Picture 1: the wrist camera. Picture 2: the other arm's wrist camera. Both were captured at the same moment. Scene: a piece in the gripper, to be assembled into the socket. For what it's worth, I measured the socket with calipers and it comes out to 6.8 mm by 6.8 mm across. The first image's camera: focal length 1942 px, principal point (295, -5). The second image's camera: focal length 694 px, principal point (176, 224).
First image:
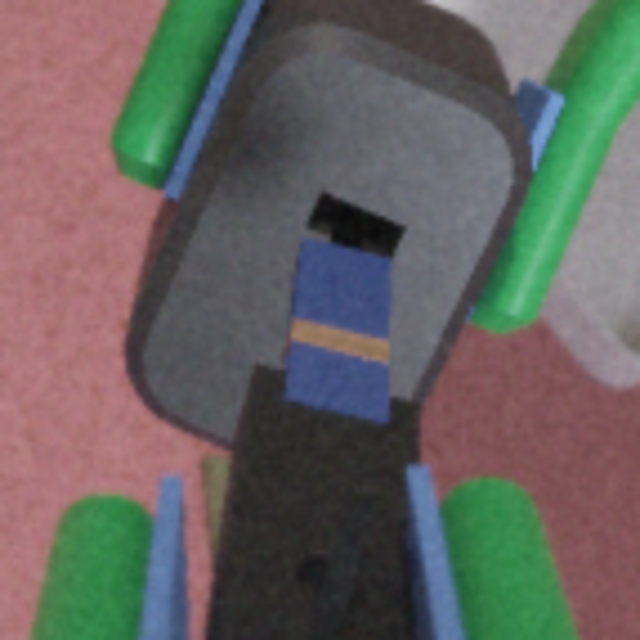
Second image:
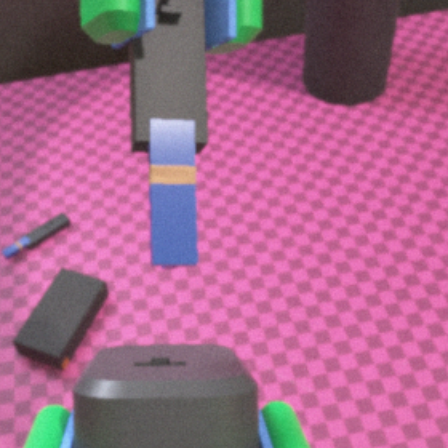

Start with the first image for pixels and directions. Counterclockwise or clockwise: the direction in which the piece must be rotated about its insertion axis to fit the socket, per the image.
clockwise

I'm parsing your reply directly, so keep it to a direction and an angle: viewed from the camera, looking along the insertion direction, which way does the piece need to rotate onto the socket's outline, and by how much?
clockwise 9.7°

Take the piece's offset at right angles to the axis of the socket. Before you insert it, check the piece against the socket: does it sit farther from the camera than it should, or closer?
Closer

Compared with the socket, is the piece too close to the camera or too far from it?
Too close

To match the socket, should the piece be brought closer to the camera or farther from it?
Farther

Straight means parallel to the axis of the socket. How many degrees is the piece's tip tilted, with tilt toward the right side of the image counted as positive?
3.0°

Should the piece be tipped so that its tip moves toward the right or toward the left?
Its tip should move toward the left.

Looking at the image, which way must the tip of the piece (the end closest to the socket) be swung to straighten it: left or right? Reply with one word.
left

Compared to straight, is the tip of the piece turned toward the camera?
Yes

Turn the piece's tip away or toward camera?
away

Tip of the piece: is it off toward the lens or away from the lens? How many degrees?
Toward the lens, 7.3°

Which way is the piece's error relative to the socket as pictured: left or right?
Left
